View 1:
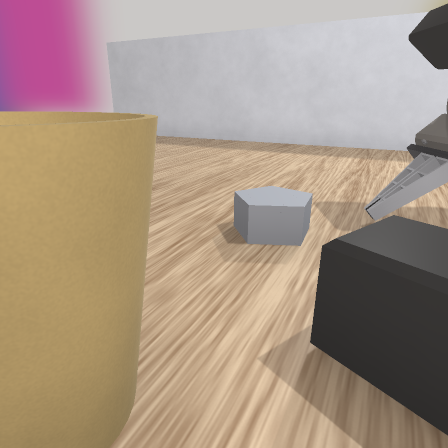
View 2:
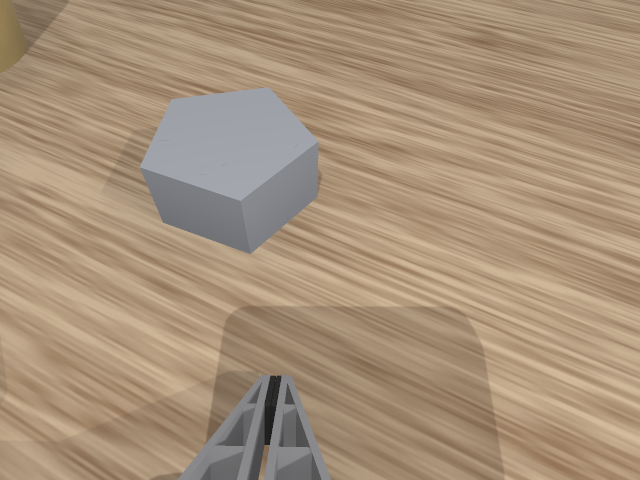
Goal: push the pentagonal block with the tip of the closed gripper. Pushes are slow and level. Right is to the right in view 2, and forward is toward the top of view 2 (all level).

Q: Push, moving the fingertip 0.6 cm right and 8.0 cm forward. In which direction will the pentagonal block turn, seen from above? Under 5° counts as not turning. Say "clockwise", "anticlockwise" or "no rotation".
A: anticlockwise

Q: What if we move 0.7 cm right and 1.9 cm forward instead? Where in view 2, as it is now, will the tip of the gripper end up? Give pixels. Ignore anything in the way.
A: (304, 329)

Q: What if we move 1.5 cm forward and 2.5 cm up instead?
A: (273, 300)
